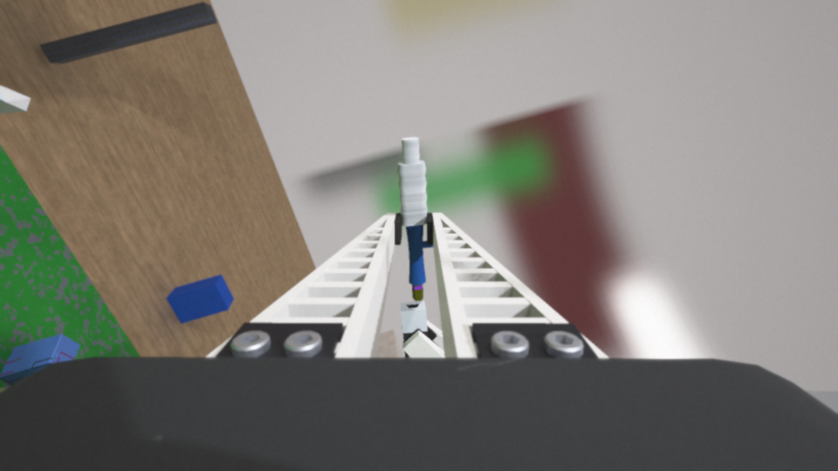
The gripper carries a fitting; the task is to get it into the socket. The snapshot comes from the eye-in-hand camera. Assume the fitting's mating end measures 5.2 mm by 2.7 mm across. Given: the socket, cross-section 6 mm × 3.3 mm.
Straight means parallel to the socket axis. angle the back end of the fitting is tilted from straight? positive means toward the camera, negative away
+10°
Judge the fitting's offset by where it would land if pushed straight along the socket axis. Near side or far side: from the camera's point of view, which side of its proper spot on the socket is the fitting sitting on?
Far side
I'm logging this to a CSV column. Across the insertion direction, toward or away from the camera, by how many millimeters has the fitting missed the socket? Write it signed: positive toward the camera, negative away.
-3.2
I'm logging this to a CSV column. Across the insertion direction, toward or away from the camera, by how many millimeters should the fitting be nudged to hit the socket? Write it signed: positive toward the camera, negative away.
3.2
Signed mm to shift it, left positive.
2.8 mm
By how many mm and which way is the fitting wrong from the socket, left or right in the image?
2.8 mm right
